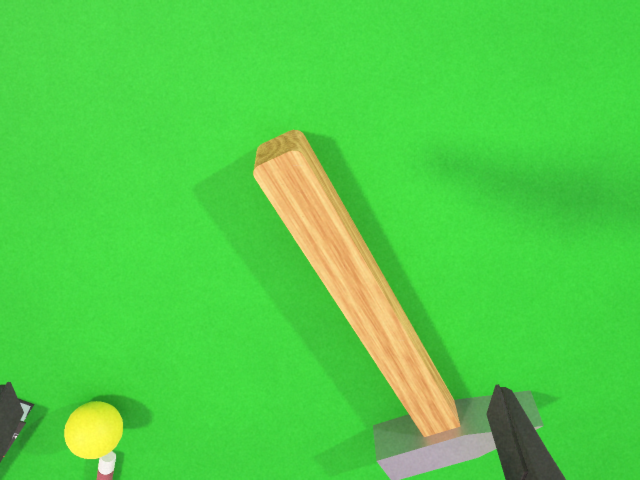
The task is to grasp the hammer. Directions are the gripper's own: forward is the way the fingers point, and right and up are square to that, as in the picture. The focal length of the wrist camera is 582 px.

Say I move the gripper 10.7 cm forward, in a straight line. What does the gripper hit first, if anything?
Nothing
